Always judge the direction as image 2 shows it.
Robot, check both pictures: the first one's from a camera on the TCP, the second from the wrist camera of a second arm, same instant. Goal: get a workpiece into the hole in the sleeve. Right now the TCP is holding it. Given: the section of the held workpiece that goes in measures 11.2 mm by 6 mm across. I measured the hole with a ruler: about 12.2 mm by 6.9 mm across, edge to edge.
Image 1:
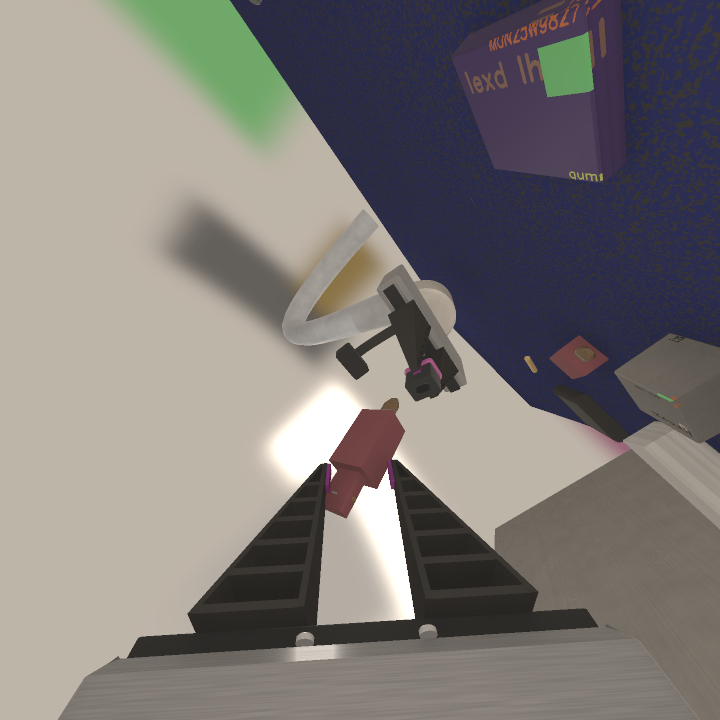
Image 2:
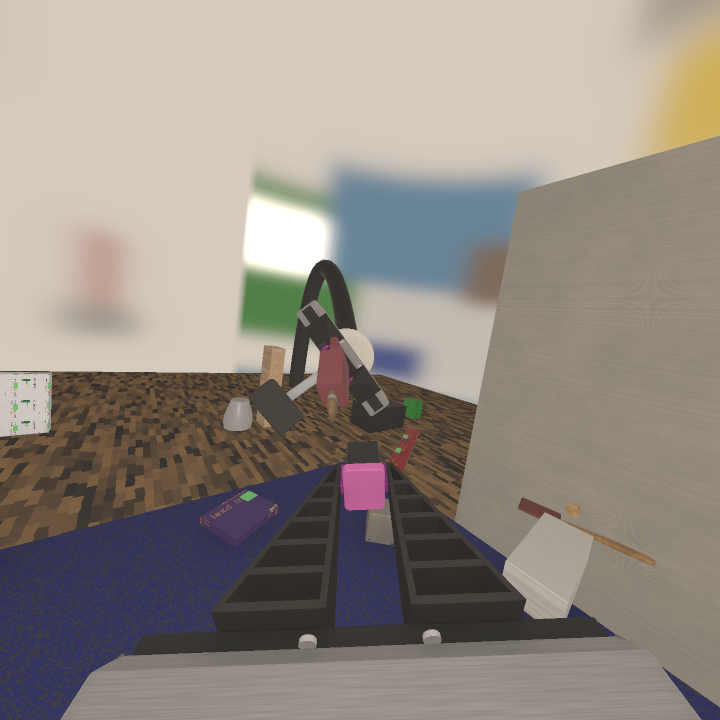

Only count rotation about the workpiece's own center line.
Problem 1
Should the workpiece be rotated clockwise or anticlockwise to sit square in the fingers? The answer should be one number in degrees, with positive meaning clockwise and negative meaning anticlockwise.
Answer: -31

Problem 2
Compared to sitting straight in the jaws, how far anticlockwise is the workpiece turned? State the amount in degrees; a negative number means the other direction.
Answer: -31
